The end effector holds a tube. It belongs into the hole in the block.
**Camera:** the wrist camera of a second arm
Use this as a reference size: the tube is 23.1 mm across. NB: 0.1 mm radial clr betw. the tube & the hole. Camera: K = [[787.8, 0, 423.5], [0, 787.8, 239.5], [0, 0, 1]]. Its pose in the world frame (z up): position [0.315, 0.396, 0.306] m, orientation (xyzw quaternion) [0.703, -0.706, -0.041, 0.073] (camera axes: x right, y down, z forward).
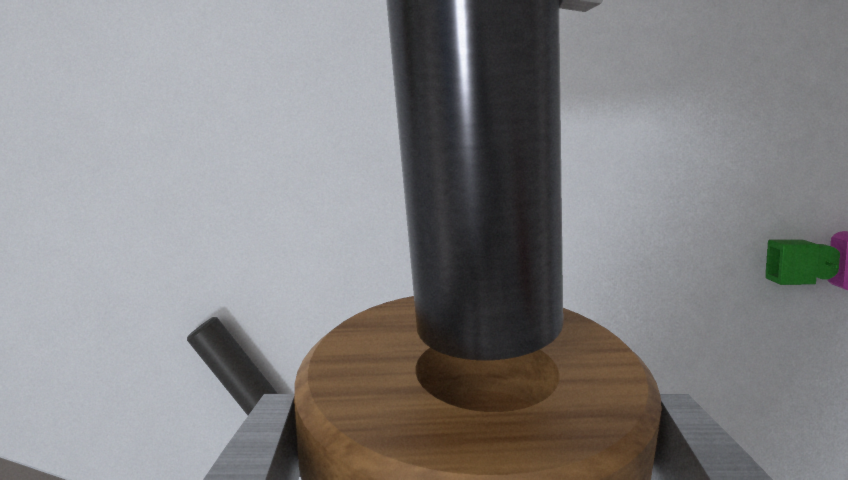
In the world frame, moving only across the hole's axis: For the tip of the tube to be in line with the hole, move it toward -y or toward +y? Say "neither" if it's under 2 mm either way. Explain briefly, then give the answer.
Move to the right ≈ 0.0 mm, along [-0.03, -0.99, 0.14]
Move further from the camera ≈ -0.1 mm, along [0.23, -0.14, -0.96]
y: 0.0 × -0.99 + -0.1 × -0.14 = 0.0 mm
So: neither

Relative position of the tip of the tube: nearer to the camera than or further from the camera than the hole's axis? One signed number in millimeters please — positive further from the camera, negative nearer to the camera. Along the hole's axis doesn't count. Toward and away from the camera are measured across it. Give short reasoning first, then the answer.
Tip at (489, 322), hole at (487, 370)
Gap along the axis ≈ 8.8 mm
Pushed straight in, it lands at (487, 370)
Its miss has a component of 0.2 px further from the camera
Scale that way ≈ 3.29 px/mm
Offset = 0.2 / 3.29 = 0.1 mm
So: 0.1

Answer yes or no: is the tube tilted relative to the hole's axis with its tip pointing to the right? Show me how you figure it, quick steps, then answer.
Tip at (489, 322)
30 mm back along its center line: (479, 137)
If it were straight, that would be at (498, 137)
The difference has a component of 18.5 px to the left
At about 6.99 px/mm, that's 18.5 / 6.99 = 2.6 mm
Its tail end leans asin(2.6 / 30) = 5° that way, so its tip points to the right
So: yes

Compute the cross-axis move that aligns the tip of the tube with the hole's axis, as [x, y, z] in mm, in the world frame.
[0.0, 0.0, 0.1]

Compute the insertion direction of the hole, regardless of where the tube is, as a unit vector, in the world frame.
[-0.97, 0.00, -0.23]
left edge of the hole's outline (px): (415, 365)
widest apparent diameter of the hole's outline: 144 px
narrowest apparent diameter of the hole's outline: 76 px
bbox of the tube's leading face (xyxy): [416, 290, 562, 360]
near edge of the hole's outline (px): (485, 411)
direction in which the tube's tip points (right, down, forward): [0.08, 0.92, 0.38]
